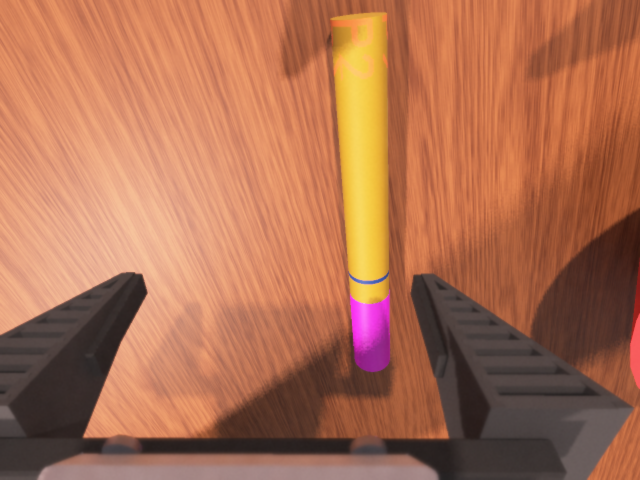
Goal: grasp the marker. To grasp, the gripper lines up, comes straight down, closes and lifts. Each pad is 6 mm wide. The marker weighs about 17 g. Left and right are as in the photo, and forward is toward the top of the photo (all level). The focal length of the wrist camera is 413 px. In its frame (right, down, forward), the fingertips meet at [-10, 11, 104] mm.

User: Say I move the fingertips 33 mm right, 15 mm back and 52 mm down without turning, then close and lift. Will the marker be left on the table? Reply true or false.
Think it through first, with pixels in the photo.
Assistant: Open fingertips: [290, 227] and [468, 228]
Their height above the table: 6 mm
Way in: clear.
The fingers overlap it by 10 mm from their tips.
Width at the pads: 16 mm
Once gripped, the pads press on it about 5° from head-on.
Weight: about 17 g
Center of mass: [366, 229], 0 mm horizontally from the middle of where it's gripped
The pads can hold that.
Answer: false

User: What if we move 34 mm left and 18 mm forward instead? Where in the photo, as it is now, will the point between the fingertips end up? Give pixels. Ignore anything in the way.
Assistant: [125, 221]

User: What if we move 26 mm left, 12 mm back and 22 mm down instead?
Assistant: [202, 267]

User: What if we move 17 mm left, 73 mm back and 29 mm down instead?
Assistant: [252, 380]
